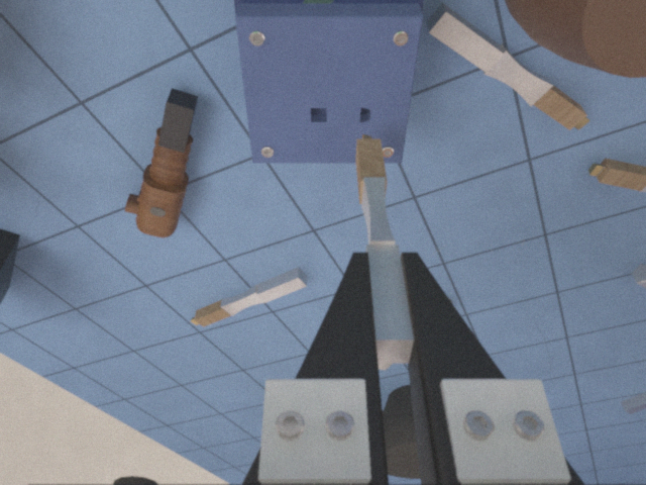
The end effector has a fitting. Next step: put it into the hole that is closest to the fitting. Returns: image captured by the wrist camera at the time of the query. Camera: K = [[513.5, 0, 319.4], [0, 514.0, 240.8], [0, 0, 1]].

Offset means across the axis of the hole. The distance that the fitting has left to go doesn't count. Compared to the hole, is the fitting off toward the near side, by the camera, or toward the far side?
Toward the far side, 3 mm.
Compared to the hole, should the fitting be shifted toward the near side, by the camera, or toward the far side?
Toward the near side, 3 mm.
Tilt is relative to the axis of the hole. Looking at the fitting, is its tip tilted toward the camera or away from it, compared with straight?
away
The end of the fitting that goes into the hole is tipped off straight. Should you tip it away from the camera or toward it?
toward
